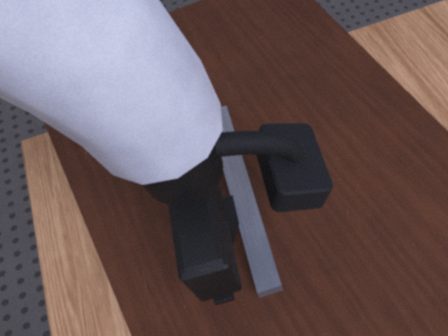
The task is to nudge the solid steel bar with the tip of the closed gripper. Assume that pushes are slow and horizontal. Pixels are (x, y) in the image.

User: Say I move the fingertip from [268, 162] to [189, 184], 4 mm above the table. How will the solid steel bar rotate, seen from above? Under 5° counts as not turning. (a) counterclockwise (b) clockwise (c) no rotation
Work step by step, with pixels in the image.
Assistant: In the image, it goes mostly left.
The center of mass is at [241, 191].
The push's line passes above the center of mass.
Pushing left, above the center of mass, turns it counterclockwise.
Answer: a
